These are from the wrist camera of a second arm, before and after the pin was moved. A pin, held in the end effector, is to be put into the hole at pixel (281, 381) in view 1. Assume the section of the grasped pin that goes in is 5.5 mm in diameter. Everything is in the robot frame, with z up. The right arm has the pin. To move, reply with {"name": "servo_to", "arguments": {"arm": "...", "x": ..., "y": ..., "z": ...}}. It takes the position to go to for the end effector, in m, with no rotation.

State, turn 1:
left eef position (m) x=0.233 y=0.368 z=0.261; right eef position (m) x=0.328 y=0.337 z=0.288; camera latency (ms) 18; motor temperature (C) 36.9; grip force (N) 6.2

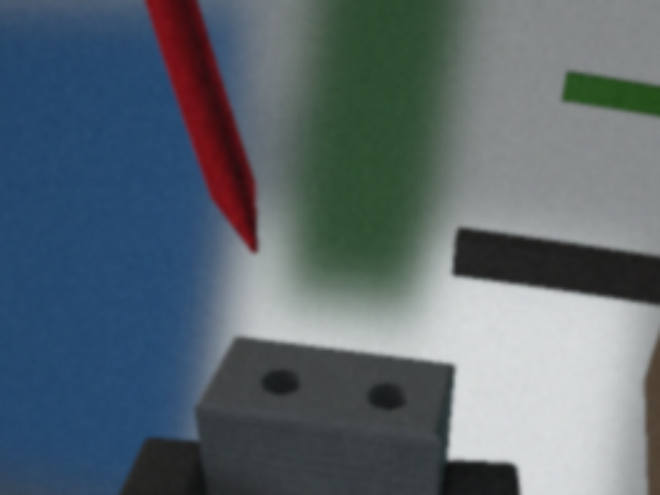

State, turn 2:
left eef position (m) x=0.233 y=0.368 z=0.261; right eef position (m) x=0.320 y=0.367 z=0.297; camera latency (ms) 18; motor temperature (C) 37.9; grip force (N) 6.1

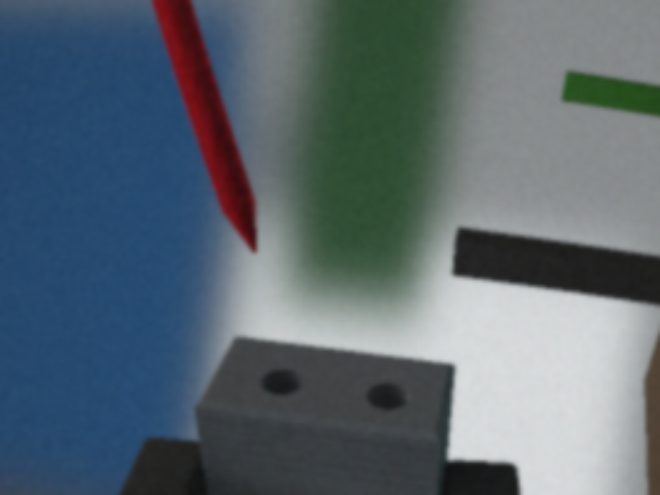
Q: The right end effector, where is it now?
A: x=0.320 y=0.367 z=0.297
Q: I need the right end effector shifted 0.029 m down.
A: {"name": "servo_to", "arguments": {"arm": "right", "x": 0.320, "y": 0.367, "z": 0.268}}
